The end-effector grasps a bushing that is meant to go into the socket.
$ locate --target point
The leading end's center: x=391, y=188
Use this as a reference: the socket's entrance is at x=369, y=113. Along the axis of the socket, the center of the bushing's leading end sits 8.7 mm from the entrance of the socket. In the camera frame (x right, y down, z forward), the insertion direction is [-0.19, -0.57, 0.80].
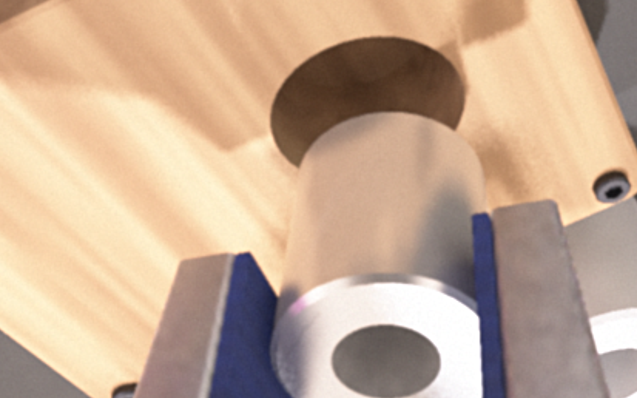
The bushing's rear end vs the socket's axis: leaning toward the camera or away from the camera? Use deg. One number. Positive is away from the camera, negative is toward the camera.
-8
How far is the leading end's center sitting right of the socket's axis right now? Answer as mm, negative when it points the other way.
0.6
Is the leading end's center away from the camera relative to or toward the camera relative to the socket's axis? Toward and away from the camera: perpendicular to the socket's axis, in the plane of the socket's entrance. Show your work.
Leading end at x=391, y=188, socket at x=369, y=113
Gap along the axis ≈ 8.7 mm
Pushed straight in, it lands at x=379, y=137
Its miss has a component of 26.0 px away from the camera
Scale that way ≈ 5.53 px/mm
Offset = 26.0 / 5.53 = 4.7 mm
=> Away
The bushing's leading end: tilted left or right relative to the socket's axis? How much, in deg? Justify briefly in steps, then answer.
Leading end at x=391, y=188
20 mm back along its center line: x=387, y=318
If it were straight, that would be at x=424, y=329
The difference has a component of 32.9 px left
At about 9.54 px/mm, that's 32.9 / 9.54 = 3.4 mm
Its rear end leans asin(3.4 / 20) = 10° that way, so its leading end points right
=> Right, 10 deg
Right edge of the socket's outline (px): x=464, y=91
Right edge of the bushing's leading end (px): x=484, y=176
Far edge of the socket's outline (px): x=384, y=179
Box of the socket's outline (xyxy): [270, 36, 465, 183]
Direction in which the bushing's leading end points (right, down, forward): [0.00, -0.48, 0.88]
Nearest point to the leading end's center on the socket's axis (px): x=380, y=163
